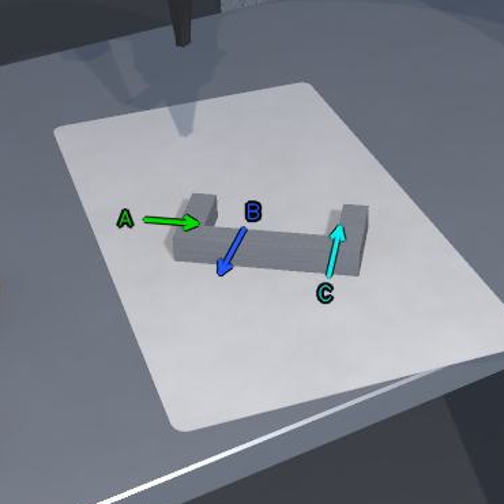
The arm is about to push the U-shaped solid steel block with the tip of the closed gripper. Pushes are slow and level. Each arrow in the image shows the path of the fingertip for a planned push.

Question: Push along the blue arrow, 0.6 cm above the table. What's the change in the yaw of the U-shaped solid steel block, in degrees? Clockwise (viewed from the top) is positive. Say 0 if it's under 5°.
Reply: -27
